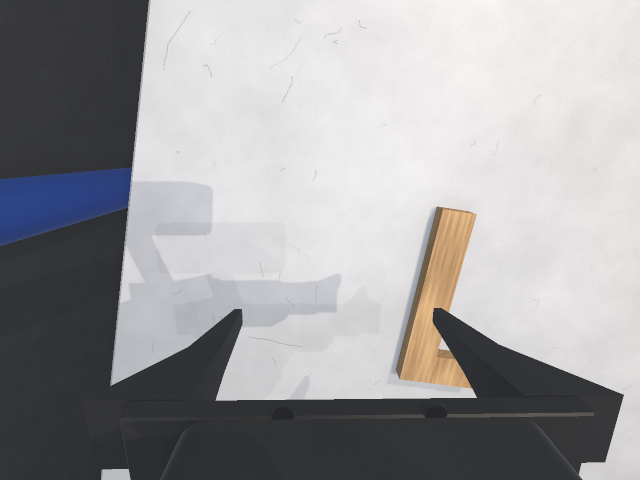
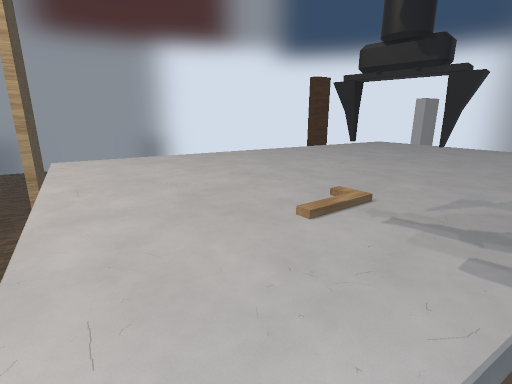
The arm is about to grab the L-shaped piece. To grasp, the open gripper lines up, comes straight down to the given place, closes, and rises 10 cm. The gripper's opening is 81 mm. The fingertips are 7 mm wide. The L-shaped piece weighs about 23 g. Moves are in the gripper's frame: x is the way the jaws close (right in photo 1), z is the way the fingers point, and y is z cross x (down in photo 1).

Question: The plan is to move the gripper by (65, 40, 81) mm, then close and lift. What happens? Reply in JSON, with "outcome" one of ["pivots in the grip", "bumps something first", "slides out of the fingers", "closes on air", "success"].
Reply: {"outcome": "success"}

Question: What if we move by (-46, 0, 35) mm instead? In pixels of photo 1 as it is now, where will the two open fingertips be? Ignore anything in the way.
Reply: (167, 284) and (322, 283)

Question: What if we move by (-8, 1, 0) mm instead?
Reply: (223, 317) and (413, 316)

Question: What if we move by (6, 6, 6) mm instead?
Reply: (260, 320) and (440, 319)

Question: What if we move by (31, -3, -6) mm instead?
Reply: (316, 314) and (514, 313)

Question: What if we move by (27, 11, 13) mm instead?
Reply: (307, 323) and (478, 322)

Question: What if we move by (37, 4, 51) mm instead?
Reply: (325, 279) and (464, 278)

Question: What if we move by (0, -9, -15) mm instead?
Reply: (232, 312) and (449, 311)

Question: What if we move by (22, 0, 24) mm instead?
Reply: (298, 292) and (461, 291)
